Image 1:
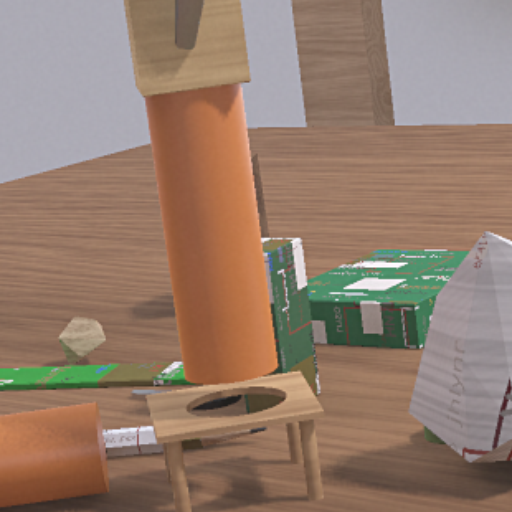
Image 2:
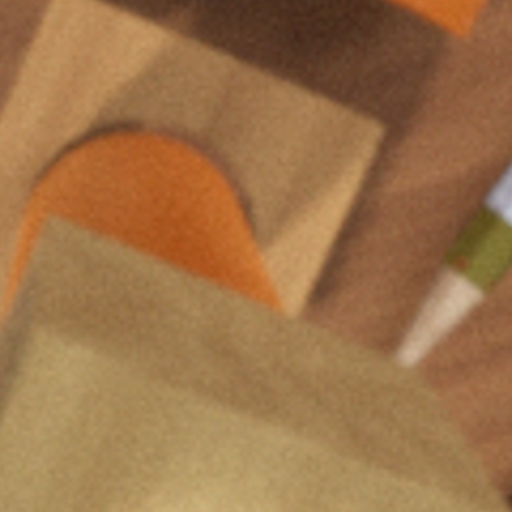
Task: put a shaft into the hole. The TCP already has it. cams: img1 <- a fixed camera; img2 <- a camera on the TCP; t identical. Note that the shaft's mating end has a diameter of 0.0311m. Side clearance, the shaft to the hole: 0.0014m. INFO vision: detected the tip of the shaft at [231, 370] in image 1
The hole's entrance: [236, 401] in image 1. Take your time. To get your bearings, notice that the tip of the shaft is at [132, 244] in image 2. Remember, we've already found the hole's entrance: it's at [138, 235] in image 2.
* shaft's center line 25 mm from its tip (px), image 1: [221, 297]
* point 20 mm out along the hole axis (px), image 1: [228, 344]
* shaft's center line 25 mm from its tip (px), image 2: [136, 285]
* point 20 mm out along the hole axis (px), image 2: [141, 264]
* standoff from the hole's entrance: 11.1 mm
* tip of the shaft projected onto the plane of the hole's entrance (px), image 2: [131, 229]
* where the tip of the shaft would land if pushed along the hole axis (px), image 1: [235, 402]

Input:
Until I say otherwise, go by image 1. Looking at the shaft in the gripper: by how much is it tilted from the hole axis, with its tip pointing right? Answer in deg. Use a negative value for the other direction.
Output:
0

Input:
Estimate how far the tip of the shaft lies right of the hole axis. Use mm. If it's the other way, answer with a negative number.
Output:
-0.3

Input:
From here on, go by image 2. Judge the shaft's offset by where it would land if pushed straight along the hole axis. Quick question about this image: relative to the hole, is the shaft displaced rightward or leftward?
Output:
It's displaced leftward.

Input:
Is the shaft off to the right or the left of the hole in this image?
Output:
The left
